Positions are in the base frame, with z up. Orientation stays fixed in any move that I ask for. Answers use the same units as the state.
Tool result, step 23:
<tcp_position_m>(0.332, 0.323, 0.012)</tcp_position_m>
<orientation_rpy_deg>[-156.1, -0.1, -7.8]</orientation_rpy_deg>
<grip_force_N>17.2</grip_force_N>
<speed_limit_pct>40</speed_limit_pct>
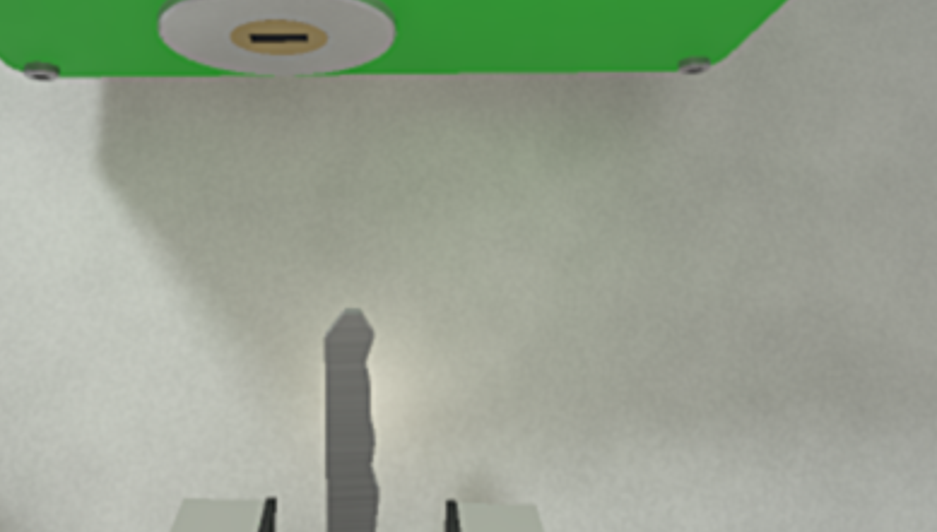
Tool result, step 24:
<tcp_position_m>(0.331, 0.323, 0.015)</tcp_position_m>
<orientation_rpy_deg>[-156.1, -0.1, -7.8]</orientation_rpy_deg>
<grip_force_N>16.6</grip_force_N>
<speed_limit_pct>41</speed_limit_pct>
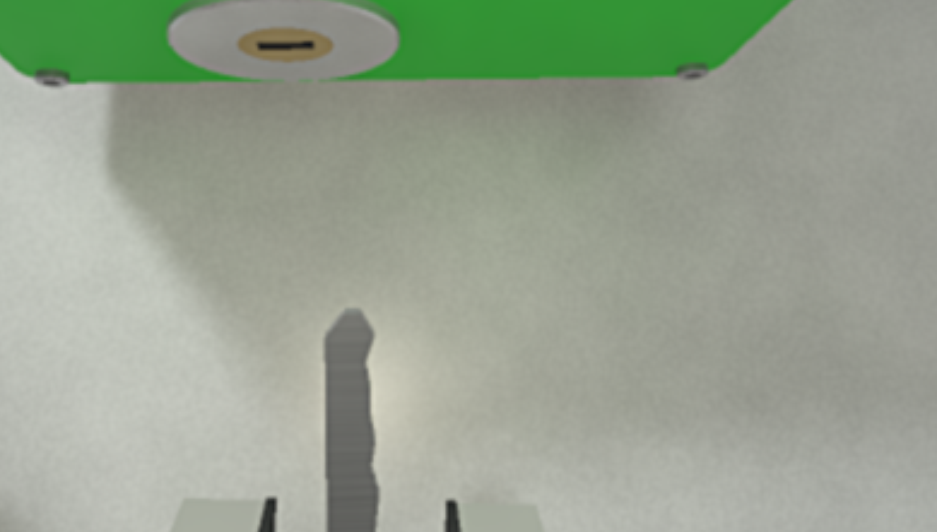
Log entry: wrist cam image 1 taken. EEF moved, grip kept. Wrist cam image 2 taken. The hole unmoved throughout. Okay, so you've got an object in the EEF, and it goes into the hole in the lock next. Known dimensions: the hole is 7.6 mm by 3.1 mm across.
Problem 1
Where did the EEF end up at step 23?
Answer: (0.332, 0.323, 0.012)

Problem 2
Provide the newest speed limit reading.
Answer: 41%
